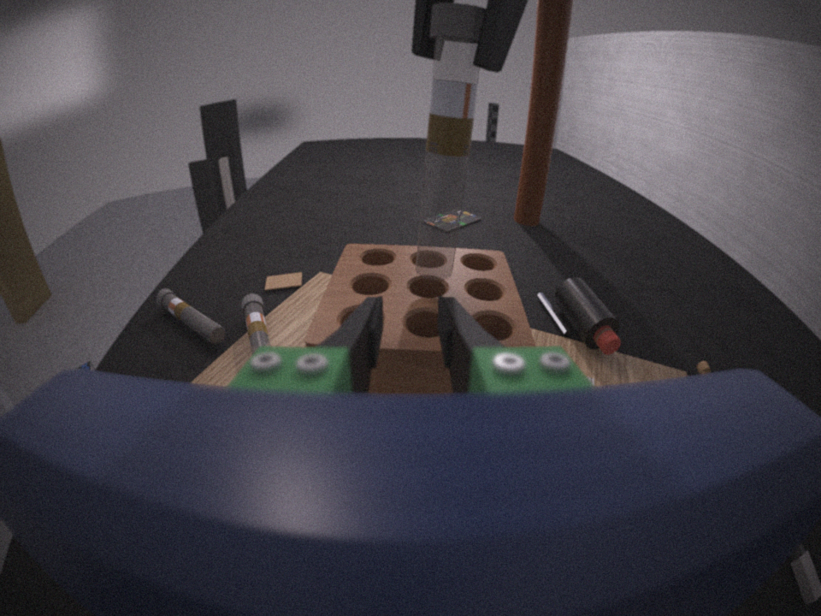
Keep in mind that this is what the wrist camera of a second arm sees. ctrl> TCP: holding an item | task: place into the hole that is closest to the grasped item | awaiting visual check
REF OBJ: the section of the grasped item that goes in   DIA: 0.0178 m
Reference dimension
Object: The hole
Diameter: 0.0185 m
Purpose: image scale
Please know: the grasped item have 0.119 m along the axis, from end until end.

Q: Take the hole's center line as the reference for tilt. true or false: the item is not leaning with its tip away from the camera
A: false
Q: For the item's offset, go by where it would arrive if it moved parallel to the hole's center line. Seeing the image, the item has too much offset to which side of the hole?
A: The right
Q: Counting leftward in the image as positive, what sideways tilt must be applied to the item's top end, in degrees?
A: 3°
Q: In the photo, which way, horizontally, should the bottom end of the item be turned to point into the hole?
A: Right
